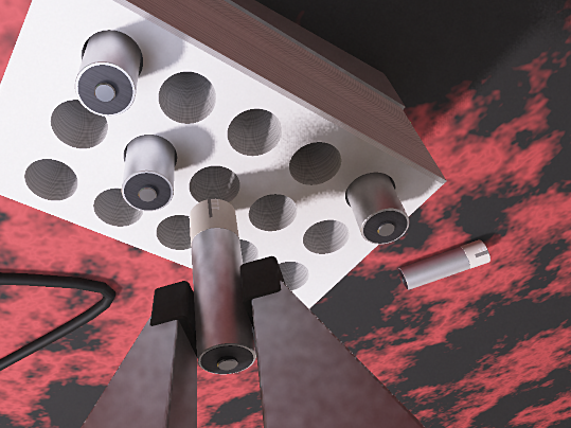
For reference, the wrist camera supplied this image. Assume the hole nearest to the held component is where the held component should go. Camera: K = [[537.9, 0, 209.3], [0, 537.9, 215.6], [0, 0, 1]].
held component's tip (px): (212, 214)
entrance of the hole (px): (214, 186)
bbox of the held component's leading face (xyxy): [189, 197, 235, 230]
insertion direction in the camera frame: [-0.04, -0.65, 0.76]
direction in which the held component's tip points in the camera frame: [-0.07, -0.71, 0.71]
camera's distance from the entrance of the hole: 16.8 cm
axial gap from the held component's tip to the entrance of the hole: 8 mm
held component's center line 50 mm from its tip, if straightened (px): (221, 351)
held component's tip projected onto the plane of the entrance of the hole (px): (211, 198)

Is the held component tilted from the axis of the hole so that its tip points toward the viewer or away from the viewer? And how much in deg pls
toward, 5°

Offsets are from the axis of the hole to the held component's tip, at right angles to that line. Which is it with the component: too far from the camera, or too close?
Too far from the camera, 5 mm.

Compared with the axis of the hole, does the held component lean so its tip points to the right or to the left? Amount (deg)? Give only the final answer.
left, 1°

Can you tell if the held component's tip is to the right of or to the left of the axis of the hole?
left
